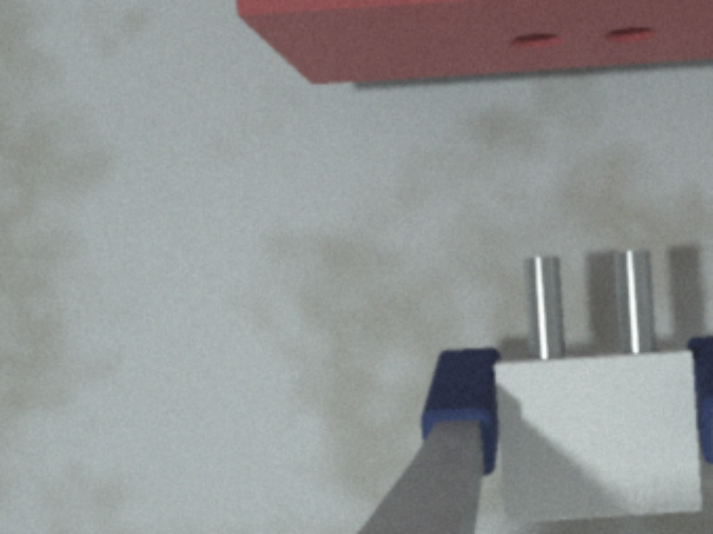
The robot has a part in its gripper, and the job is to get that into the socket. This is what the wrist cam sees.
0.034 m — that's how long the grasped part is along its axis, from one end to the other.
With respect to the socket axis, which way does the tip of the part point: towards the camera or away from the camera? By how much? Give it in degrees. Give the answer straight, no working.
0°

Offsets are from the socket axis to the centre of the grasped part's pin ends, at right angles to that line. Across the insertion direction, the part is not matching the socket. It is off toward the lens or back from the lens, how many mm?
Back from the lens, 5.2 mm.

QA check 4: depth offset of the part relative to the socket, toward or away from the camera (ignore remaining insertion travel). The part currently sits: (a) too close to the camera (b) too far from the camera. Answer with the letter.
b

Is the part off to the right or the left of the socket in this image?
The left

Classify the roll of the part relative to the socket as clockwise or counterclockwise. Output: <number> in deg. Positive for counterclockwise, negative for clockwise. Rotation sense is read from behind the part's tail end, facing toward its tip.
1

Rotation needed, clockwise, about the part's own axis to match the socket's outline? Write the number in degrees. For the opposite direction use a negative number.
1

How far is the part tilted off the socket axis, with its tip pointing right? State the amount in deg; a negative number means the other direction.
0

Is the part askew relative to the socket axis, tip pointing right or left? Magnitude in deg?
0°

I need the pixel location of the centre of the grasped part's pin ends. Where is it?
(586, 255)

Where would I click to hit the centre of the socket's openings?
(583, 38)

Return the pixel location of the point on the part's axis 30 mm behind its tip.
(601, 482)

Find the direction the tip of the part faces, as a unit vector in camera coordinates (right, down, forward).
[-0.06, -1.00, -0.02]

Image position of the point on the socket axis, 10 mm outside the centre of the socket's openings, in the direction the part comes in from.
(588, 116)

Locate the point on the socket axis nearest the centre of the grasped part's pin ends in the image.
(597, 252)

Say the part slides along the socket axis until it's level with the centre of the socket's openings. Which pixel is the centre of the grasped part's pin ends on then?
(573, 48)
